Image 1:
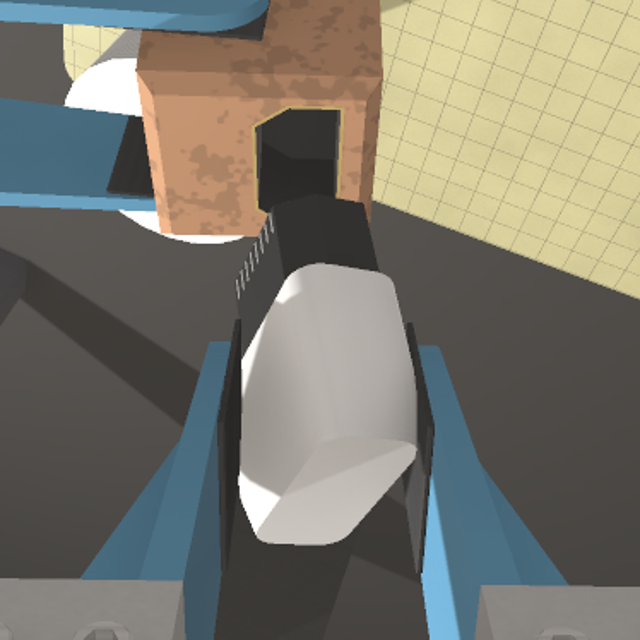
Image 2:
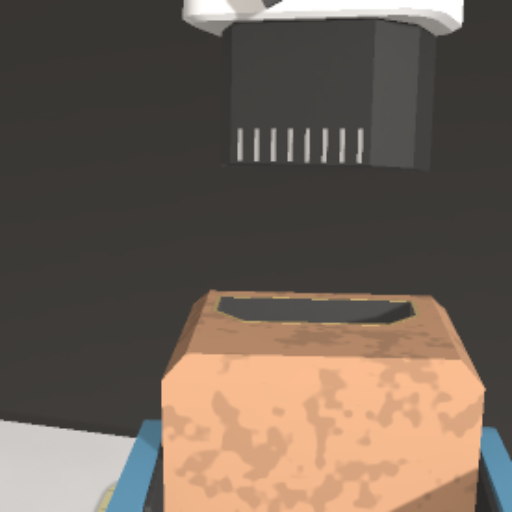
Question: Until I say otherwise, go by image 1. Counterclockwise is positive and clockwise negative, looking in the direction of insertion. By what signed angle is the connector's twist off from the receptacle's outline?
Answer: -21°

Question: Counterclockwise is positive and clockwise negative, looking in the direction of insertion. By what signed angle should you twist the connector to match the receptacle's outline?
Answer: +21°

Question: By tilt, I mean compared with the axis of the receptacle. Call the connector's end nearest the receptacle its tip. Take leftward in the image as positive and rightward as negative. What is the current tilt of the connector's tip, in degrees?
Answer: 9°

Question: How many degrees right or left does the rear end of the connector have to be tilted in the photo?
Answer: 9° left.

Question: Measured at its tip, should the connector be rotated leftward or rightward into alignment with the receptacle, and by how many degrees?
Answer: Rightward, 9°
